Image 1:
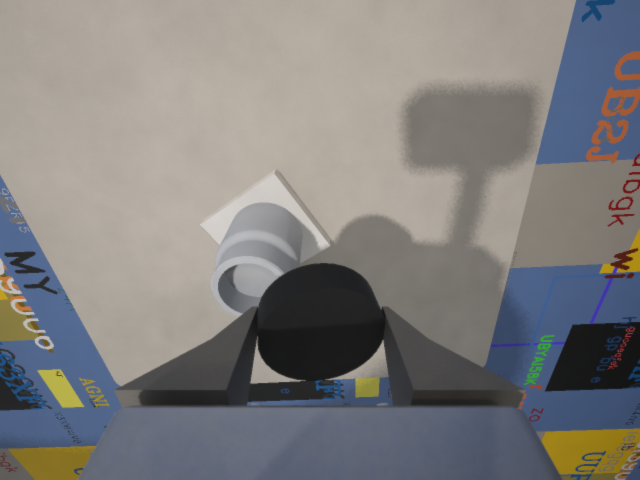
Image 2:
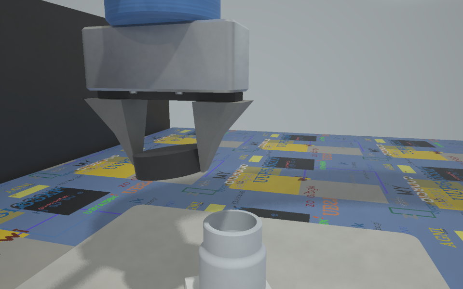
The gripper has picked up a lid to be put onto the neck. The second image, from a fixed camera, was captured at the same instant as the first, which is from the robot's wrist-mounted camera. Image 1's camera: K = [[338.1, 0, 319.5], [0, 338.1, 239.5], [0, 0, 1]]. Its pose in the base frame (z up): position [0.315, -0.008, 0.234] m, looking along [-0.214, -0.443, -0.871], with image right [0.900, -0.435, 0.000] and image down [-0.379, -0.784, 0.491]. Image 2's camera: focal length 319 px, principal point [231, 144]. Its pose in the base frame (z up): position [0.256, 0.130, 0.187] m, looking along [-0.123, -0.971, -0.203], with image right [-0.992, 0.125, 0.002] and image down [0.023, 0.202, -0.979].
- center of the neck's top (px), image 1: [250, 290]
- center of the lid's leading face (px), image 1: [317, 310]
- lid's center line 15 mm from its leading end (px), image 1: [322, 336]
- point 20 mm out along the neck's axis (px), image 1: [243, 313]
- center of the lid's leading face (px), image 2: [172, 171]
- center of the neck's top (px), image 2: [232, 220]
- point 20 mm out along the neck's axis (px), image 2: [232, 196]
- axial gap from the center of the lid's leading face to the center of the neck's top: 43 mm
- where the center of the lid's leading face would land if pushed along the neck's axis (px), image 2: [174, 225]
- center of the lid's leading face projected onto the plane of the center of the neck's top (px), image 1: [317, 258]

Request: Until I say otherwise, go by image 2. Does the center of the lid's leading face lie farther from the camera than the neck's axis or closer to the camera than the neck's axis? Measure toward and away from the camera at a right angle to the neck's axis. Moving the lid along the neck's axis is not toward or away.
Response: closer

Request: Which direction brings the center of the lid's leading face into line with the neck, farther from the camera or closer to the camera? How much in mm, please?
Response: farther, 4 mm

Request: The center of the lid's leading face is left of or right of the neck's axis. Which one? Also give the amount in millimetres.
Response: left, 45 mm

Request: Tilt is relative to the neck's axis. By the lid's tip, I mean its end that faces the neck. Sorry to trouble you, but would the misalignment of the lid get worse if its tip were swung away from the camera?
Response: No

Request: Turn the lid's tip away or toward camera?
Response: away

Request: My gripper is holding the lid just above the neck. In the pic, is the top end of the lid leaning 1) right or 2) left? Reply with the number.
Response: 2

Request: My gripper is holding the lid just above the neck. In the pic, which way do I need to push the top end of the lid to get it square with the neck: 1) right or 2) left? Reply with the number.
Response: 1
